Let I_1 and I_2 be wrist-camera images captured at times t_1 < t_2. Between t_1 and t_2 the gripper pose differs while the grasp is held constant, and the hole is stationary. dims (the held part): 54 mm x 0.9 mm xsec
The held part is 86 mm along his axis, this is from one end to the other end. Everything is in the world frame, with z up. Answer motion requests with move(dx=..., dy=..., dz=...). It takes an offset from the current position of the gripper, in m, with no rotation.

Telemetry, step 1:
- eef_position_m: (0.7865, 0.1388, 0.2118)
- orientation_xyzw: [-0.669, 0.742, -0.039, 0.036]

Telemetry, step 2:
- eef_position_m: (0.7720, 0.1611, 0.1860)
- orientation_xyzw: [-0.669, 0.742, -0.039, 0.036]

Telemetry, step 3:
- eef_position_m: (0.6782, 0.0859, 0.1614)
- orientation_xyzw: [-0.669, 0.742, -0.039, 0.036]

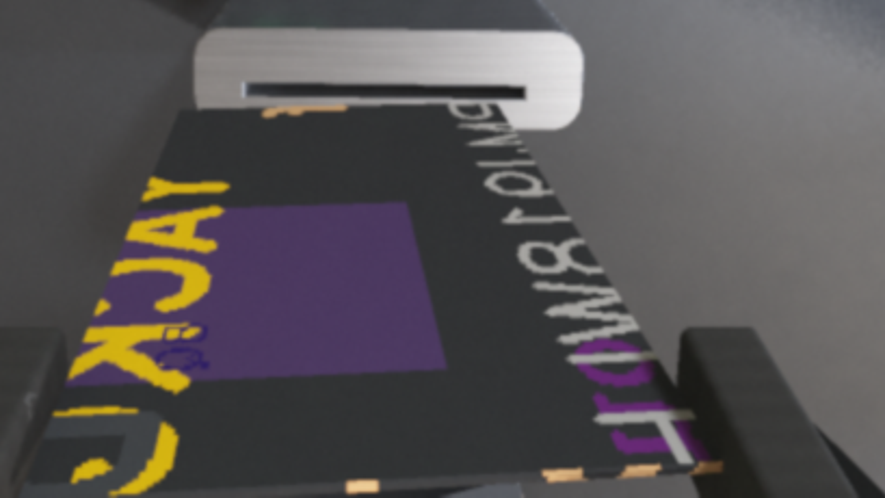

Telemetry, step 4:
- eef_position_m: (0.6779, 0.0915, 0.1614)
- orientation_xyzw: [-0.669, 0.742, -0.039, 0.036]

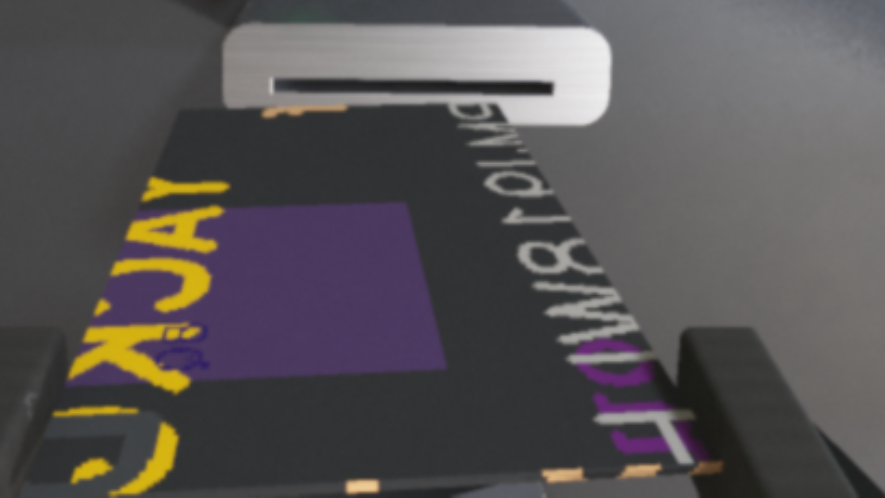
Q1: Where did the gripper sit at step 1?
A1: (0.7865, 0.1388, 0.2118)
